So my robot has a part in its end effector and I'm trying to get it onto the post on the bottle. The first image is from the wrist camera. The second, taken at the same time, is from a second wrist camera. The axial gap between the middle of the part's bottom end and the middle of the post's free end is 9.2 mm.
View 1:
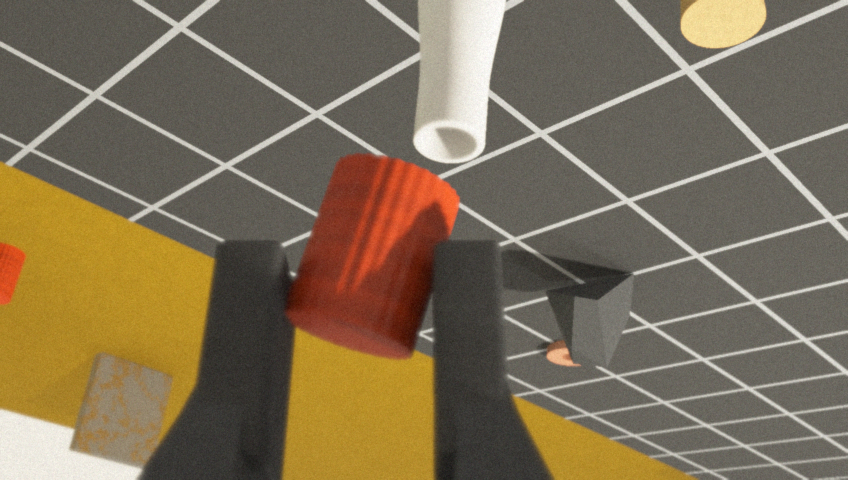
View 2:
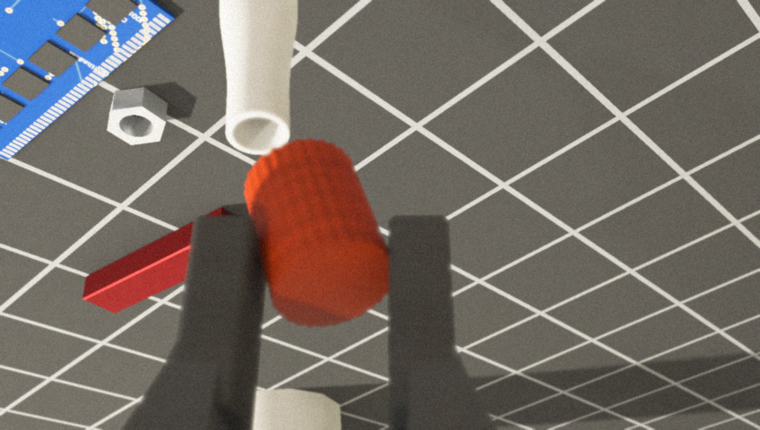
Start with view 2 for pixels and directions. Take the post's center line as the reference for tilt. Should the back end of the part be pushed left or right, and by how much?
Left, 11°
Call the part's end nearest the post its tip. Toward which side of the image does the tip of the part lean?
Left
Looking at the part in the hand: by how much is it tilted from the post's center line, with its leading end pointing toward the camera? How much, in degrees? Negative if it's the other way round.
-10
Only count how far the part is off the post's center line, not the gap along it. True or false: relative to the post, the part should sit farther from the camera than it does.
False
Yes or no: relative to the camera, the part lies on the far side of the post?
Yes
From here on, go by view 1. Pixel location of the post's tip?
(448, 143)
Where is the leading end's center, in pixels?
(397, 185)
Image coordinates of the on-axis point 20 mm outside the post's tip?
(437, 264)
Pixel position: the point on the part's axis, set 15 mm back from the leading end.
(364, 283)
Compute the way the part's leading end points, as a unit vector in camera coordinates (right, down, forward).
[0.29, -0.90, 0.31]
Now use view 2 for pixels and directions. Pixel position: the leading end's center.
(300, 182)
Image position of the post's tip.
(258, 134)
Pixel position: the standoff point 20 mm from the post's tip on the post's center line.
(257, 233)
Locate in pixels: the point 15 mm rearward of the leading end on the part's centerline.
(322, 248)
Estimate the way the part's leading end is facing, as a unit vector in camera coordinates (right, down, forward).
[-0.29, -0.68, 0.67]
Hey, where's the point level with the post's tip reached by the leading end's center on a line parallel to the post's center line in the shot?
(298, 140)
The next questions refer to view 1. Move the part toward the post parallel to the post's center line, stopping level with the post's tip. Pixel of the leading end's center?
(404, 131)
